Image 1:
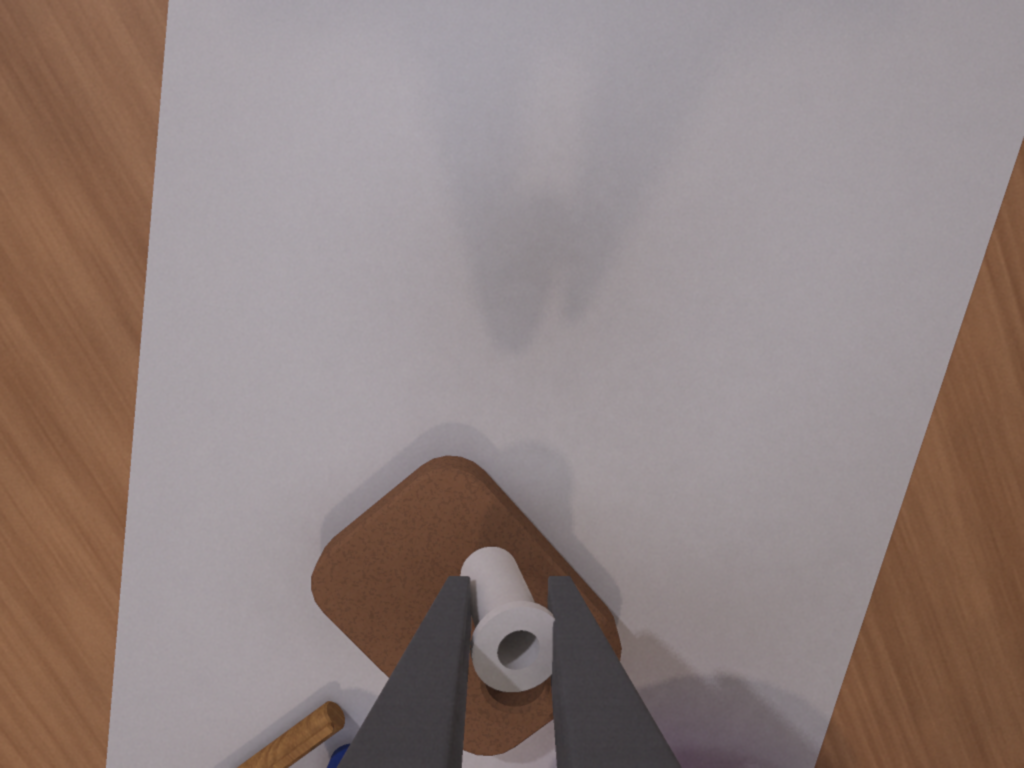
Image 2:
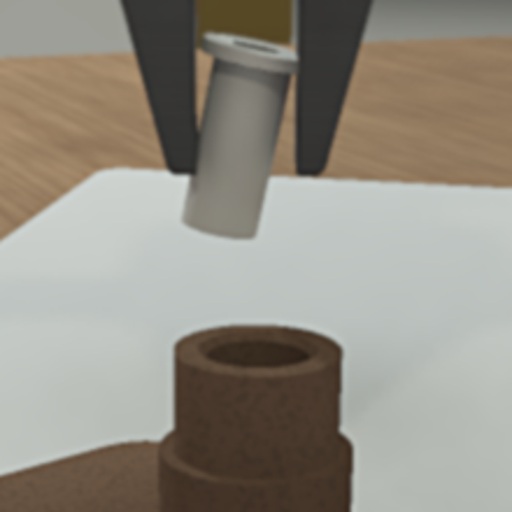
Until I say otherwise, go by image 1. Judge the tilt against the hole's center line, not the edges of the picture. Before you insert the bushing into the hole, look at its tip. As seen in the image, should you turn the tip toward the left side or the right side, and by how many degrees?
The right side, 11 degrees

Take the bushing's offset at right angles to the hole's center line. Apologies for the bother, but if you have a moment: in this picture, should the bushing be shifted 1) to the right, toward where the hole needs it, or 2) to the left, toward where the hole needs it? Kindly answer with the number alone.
1

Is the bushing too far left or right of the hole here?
left

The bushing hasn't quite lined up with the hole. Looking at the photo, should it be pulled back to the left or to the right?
It should be pulled back to the right.

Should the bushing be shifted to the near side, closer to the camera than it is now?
No

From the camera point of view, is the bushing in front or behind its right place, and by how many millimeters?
In front, 31.9 mm

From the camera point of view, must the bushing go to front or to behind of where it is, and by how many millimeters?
To behind, 31.9 mm
